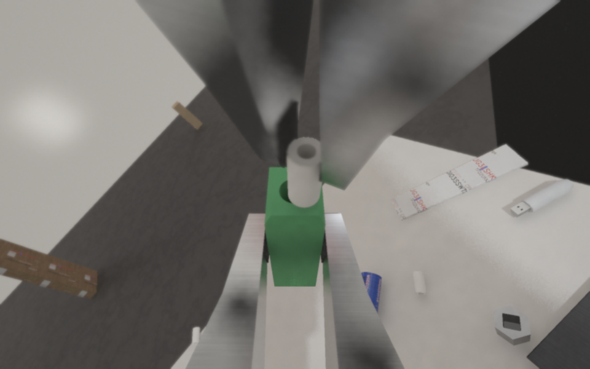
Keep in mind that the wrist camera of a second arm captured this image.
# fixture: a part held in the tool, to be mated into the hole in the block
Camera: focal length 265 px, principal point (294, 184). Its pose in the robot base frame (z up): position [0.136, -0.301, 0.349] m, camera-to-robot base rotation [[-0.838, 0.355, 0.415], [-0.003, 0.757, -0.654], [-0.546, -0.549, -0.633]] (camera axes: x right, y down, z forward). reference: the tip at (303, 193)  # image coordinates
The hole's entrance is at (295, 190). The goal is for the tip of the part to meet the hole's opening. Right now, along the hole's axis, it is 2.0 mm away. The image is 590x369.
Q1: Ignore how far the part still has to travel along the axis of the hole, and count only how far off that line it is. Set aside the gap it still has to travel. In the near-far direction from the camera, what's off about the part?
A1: It's too near the camera.
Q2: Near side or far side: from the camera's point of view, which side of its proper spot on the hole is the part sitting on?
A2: Near side
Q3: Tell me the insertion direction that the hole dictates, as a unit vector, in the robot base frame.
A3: [0.55, 0.00, -0.84]
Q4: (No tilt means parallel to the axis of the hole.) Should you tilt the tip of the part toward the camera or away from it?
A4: toward
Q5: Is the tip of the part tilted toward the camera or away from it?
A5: away
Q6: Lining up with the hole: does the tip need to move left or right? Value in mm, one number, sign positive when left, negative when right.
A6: +2.6
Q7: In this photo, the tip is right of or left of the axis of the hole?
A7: right
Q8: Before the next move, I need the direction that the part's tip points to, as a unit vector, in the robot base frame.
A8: [0.54, -0.14, -0.83]
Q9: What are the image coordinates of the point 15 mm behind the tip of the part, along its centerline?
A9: (305, 162)
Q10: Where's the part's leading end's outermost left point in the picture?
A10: (288, 193)
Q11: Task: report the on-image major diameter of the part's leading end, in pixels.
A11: 31 px
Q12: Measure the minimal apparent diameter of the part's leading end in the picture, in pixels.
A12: 27 px
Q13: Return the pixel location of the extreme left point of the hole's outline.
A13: (279, 190)
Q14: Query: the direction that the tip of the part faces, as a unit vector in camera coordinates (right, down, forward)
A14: [0.00, 0.54, 0.84]
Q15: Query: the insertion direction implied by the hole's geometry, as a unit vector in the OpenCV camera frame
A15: [0.00, 0.65, 0.76]
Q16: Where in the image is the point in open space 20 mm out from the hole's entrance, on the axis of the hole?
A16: (295, 140)
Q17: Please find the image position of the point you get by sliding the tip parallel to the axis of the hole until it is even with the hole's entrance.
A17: (303, 197)
